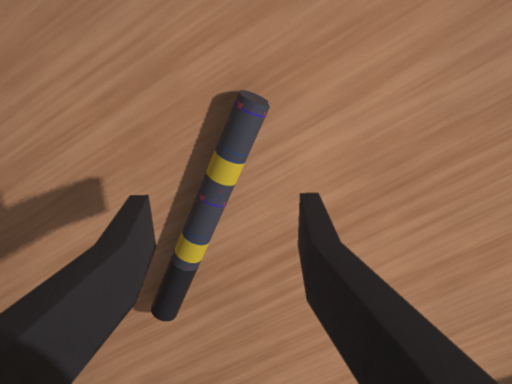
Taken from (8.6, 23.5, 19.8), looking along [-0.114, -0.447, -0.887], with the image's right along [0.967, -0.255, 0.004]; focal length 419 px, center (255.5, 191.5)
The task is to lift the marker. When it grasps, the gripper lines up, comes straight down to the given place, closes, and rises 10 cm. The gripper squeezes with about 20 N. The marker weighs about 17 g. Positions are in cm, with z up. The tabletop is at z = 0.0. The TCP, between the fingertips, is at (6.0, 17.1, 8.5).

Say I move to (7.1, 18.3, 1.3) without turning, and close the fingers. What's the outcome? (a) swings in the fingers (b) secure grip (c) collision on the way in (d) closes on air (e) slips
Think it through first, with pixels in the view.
Open fingertips: (201, 109) and (303, 108)
Their height above the table: 1.3 cm
Way in: clear.
The fingers overlap it by 0.3 cm from their tips.
They meet a corner or a slope.
That's too steep for friction to hold.
Answer: e

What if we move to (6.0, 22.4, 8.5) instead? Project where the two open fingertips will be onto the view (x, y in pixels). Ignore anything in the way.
(78, 53) and (255, 51)

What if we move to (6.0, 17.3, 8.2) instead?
(152, 212) and (296, 210)

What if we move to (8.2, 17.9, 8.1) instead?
(214, 176) and (363, 174)
